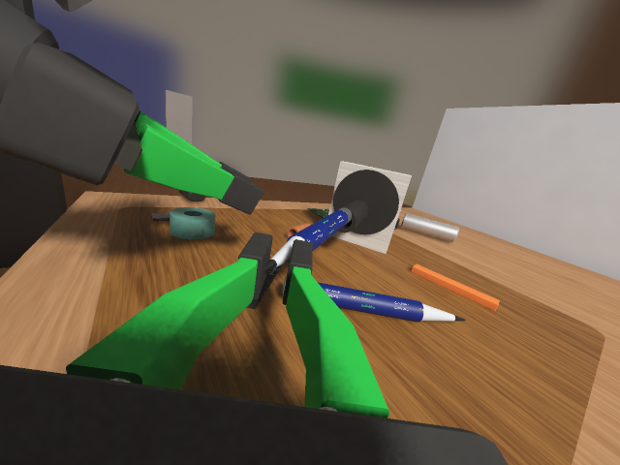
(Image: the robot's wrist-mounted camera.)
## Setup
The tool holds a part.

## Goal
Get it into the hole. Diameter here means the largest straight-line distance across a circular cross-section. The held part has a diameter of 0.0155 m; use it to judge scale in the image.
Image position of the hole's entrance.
(343, 220)
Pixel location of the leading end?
(344, 215)
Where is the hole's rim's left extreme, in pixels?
(335, 219)
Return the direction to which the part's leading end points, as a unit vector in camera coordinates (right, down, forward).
[0.40, -0.25, 0.88]
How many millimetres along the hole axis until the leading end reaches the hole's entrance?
Can't tell exactly at this size: roughly 0 to 5 mm. A closer look would help.
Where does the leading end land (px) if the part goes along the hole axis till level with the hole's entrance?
(344, 215)
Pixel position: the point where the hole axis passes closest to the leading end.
(343, 220)
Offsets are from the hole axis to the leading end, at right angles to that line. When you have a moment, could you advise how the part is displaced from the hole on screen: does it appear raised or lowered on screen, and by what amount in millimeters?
Raised, 6 mm
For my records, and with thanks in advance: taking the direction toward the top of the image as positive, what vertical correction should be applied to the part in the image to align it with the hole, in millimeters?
-6 mm
